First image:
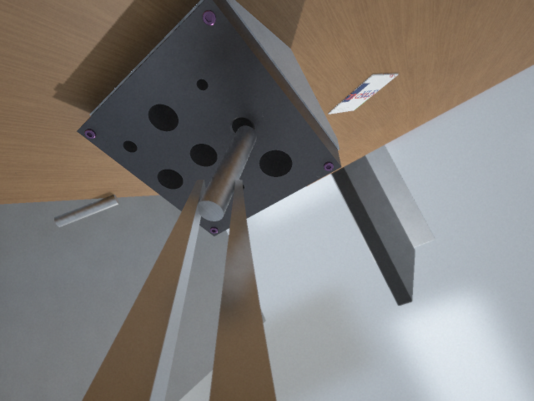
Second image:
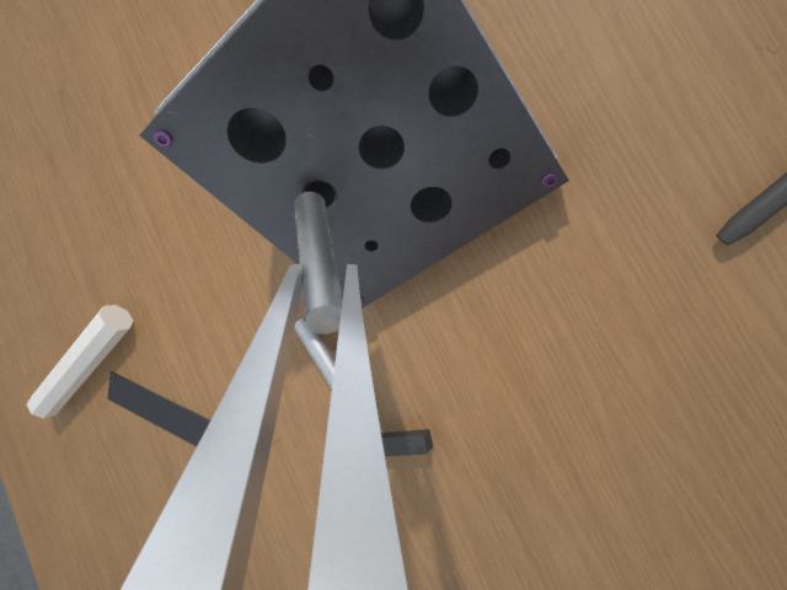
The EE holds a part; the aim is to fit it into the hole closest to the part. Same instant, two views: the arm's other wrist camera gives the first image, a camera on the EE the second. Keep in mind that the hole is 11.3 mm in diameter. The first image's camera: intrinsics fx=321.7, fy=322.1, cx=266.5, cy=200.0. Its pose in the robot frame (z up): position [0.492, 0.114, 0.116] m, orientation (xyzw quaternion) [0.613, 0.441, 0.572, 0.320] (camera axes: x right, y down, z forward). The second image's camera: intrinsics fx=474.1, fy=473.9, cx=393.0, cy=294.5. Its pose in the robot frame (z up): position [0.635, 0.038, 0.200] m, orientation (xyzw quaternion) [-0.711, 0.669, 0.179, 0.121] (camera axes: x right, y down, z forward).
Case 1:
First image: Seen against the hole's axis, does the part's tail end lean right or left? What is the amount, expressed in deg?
9 degrees left
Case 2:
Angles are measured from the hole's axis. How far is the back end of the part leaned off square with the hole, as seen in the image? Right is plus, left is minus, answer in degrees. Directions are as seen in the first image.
-9°
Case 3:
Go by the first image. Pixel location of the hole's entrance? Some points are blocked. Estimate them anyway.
(242, 127)
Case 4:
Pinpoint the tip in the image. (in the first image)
(246, 135)
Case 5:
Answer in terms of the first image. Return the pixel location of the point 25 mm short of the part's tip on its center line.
(233, 162)
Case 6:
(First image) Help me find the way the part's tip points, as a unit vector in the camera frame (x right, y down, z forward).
[0.20, -0.66, 0.73]
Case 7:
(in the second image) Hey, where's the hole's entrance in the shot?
(319, 196)
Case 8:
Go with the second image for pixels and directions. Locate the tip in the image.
(309, 205)
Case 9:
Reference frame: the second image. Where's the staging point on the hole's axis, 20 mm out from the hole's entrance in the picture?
(315, 227)
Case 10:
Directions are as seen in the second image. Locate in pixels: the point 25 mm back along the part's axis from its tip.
(315, 247)
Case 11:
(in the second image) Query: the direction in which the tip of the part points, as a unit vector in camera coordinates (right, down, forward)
[-0.20, -0.67, 0.72]
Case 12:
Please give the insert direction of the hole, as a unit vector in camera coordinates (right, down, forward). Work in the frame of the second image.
[-0.04, -0.68, 0.73]
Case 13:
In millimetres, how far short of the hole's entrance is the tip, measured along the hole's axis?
6.5 mm
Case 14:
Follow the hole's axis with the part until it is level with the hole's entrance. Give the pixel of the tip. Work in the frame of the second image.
(311, 195)
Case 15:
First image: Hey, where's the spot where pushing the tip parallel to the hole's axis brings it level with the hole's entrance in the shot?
(247, 128)
